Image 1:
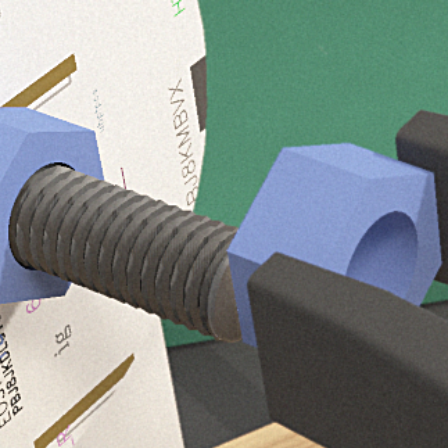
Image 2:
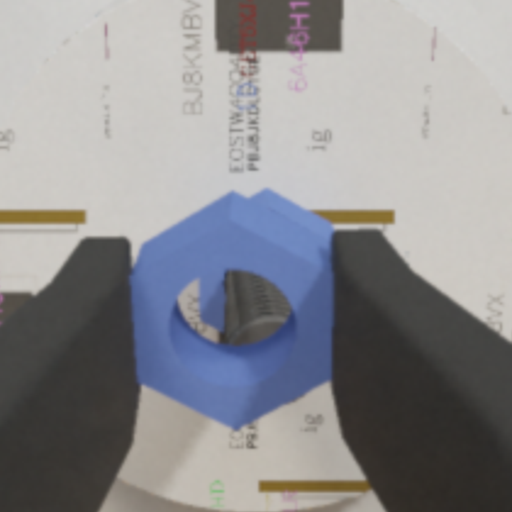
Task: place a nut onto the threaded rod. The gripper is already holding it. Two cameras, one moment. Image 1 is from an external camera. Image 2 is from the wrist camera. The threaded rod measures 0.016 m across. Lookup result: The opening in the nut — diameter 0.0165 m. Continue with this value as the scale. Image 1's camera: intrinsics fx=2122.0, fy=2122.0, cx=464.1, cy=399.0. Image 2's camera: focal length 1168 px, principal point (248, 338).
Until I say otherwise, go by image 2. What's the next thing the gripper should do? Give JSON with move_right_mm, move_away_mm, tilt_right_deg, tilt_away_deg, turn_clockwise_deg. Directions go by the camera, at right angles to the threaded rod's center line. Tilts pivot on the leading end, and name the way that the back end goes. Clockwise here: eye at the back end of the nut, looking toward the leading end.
{"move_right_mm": 5.1, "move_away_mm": 17.8, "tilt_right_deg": 1, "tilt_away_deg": 0, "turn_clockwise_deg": 0}
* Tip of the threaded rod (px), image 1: (246, 290)
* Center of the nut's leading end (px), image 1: (294, 241)
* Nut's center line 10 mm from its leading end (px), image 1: (357, 264)
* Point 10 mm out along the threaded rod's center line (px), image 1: (305, 312)
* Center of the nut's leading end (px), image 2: (235, 291)
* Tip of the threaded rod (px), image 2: (272, 364)
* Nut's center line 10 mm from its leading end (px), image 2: (233, 318)
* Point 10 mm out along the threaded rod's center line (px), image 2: (274, 391)
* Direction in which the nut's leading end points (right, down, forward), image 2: [0.02, -0.39, 0.92]
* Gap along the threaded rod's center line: 15 mm
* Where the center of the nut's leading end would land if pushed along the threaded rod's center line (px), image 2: (236, 257)
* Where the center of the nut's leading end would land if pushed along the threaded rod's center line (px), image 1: (205, 209)
